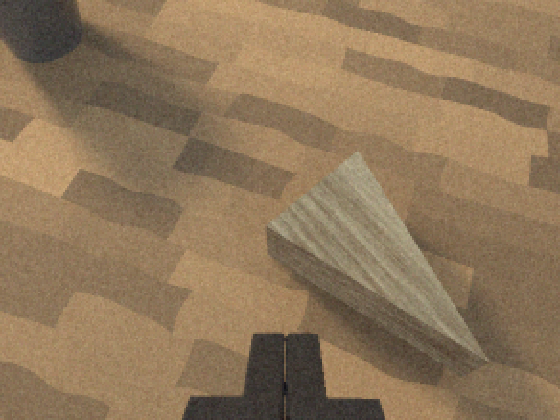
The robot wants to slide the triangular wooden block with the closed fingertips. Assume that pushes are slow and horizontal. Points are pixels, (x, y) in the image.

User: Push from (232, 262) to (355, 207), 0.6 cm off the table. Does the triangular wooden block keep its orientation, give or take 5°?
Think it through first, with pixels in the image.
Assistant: In the image, it goes mostly right.
The center of mass is at (360, 252). Projected to the push's height, it's at (357, 261).
The push's line passes above the center of mass.
Pushing right, above the center of mass, turns it clockwise.
Answer: No.
